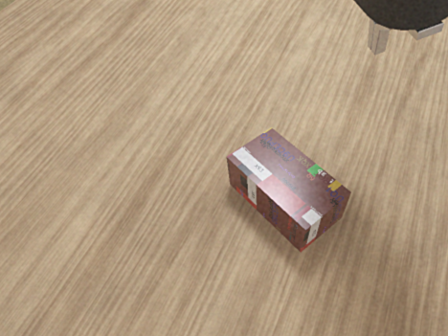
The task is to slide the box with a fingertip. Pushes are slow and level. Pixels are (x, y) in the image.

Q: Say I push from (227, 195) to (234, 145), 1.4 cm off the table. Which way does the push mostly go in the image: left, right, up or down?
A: up

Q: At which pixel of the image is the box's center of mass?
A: (285, 187)

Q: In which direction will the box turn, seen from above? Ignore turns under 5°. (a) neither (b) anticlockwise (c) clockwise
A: c
